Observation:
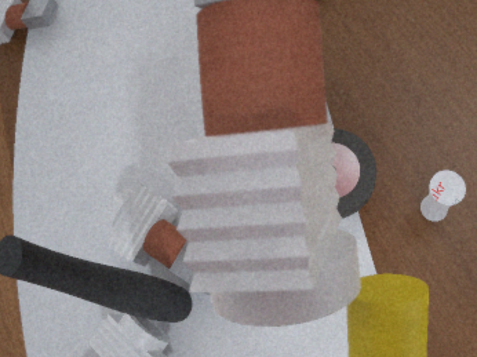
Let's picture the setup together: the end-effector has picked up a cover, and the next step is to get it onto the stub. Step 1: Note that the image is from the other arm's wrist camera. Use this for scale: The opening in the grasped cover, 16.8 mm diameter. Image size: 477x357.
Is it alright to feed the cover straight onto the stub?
Not yet. Swing the cover's rear end 4° right, pivoting on its leading end. Move the cover 18.2 mm right and 5.7 mm away from the camera. Then push it straight on.
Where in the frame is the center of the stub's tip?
(387, 287)
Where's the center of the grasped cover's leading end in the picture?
(286, 292)
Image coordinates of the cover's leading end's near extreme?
(278, 327)
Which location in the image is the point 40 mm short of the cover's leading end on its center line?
(260, 54)
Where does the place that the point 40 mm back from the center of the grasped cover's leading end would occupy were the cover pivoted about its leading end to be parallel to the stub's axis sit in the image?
(278, 53)
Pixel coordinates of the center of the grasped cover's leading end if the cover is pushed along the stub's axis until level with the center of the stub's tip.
(287, 302)
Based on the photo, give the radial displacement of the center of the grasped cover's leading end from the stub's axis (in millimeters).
19.1 mm
